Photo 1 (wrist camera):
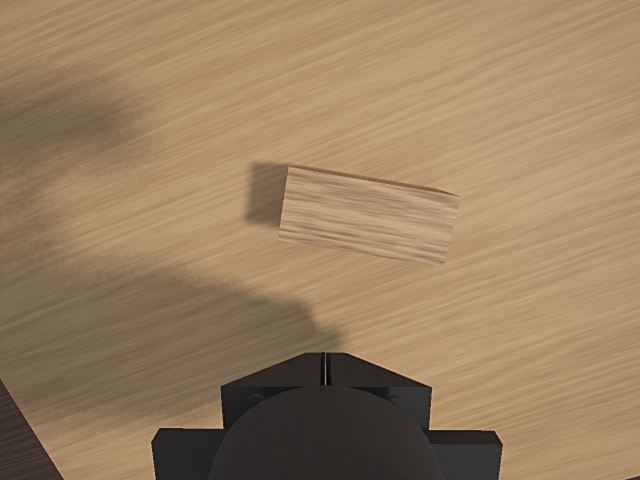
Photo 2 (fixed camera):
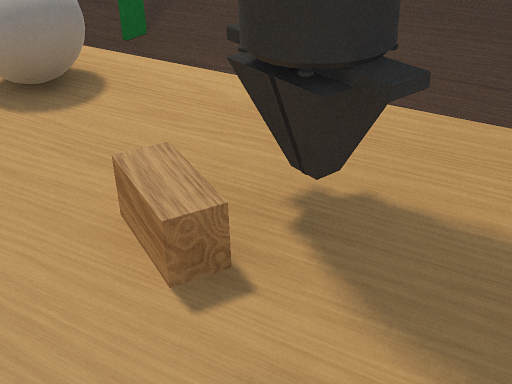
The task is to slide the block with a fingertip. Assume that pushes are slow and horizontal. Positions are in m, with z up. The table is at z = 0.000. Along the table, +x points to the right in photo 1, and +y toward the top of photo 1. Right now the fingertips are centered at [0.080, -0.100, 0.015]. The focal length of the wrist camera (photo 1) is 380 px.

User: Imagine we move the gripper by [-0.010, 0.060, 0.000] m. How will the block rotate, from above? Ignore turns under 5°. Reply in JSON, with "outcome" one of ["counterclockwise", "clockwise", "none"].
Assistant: {"outcome": "clockwise"}

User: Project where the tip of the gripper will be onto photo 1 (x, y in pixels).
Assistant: [296, 212]

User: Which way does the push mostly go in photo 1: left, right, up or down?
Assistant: up

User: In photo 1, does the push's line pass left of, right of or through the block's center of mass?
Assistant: Left of it

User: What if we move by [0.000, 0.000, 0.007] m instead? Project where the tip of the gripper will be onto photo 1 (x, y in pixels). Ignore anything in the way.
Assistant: [325, 376]

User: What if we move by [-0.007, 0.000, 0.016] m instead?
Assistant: [306, 392]

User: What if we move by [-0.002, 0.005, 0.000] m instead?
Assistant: [321, 355]

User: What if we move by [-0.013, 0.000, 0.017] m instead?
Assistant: [288, 392]
